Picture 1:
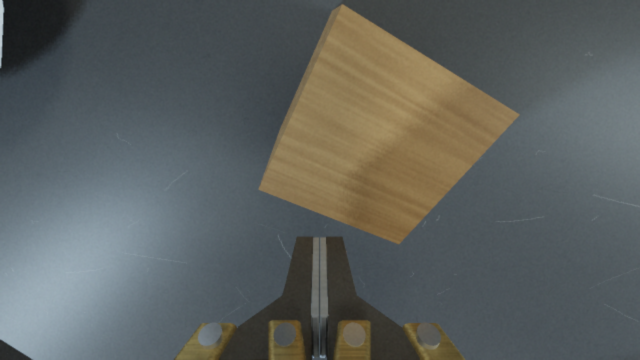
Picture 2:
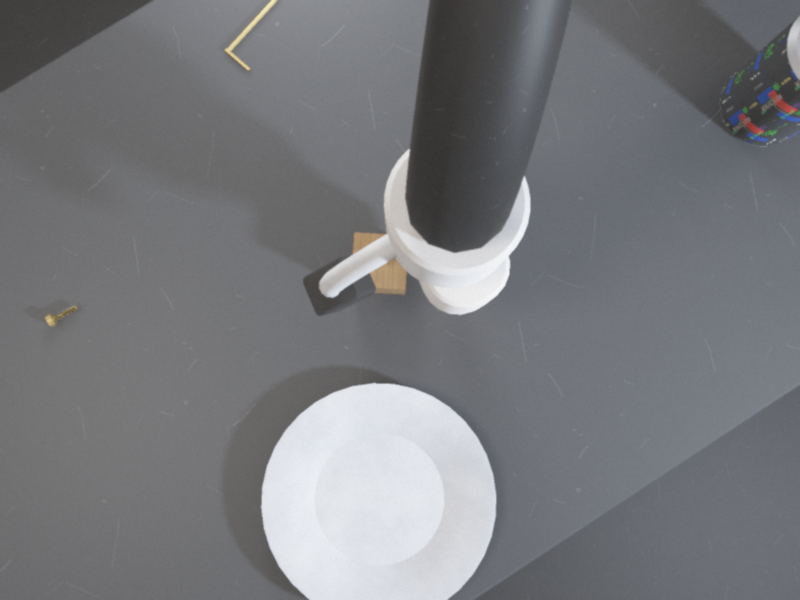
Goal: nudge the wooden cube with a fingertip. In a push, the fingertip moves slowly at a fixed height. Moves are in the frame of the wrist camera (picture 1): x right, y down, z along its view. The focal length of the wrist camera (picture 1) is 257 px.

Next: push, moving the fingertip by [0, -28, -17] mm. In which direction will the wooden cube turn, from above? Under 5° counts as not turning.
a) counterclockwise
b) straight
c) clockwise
c

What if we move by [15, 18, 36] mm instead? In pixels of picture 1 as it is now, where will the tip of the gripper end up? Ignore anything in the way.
[350, 272]

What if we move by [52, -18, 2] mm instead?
[474, 202]

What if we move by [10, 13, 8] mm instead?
[346, 288]

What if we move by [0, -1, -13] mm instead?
[319, 267]

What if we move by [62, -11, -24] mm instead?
[582, 243]
